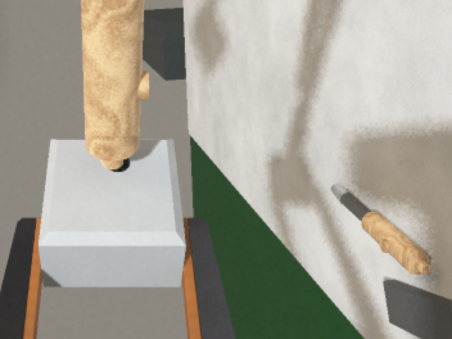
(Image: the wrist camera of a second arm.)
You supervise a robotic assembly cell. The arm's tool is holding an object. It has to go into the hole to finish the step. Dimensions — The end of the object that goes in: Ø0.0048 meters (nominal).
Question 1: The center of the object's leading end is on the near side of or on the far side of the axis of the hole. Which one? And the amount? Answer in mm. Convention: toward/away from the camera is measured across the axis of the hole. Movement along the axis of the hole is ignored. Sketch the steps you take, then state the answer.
Leading end at (112, 162), hole at (118, 163)
Gap along the axis ≈ 0.3 mm
Pushed straight in, it lands at (112, 163)
Its miss has a component of 0.2 px to the near side
Scale that way ≈ 3.62 px/mm
Offset = 0.2 / 3.62 = 0.1 mm
=> near side, 0.1 mm
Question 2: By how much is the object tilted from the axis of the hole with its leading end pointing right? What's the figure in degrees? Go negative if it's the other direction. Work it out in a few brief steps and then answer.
Leading end at (112, 162)
30 mm back along its center line: (112, 39)
If it were straight, that would be at (112, 48)
The difference has a component of 0.1 px right
At about 5.54 px/mm, that's 0.1 / 5.54 = 0.0 mm
Its rear end leans asin(0.0 / 30) = 0° that way
=> 0
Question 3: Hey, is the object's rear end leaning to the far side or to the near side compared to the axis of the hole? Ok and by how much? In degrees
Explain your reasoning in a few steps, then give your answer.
Leading end at (112, 162)
30 mm back along its center line: (112, 39)
If it were straight, that would be at (112, 48)
The difference has a component of 9.9 px to the far side
At about 3.31 px/mm, that's 9.9 / 3.31 = 3.0 mm
Its rear end leans asin(3.0 / 30) = 6° that way, so its leading end points to the near side
=> far side, 6°
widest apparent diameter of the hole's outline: 24 px
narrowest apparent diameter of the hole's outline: 18 px
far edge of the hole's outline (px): (118, 153)
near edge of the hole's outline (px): (118, 172)
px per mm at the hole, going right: 4.7
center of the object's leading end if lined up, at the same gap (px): (118, 161)
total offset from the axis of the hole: 1.2 mm
